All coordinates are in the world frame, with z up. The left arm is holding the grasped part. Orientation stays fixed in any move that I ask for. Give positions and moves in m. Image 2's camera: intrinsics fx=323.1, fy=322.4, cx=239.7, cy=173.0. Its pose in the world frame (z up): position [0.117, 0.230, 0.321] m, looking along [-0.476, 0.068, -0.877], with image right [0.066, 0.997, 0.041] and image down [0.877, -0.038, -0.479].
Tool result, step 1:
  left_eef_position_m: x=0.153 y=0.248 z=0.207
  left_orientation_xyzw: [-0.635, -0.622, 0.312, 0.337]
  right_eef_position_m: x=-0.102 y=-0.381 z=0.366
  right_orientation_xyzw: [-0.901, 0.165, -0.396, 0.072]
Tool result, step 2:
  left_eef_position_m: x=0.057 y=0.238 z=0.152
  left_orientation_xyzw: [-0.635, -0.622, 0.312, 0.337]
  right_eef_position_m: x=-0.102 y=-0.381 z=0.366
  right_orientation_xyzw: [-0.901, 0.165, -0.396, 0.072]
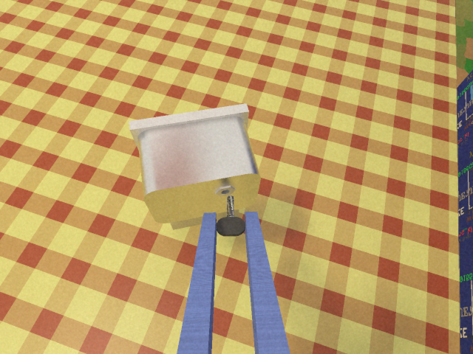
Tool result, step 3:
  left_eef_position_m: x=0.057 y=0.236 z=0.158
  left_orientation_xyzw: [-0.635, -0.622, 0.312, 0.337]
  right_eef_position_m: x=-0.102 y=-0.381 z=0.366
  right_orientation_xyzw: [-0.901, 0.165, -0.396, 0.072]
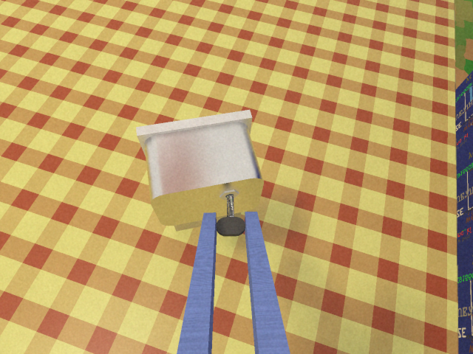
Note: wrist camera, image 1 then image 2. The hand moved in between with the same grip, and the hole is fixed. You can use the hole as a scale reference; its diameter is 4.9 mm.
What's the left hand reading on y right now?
0.236 m
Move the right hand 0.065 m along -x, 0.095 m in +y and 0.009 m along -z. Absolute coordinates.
x=-0.167 y=-0.286 z=0.357
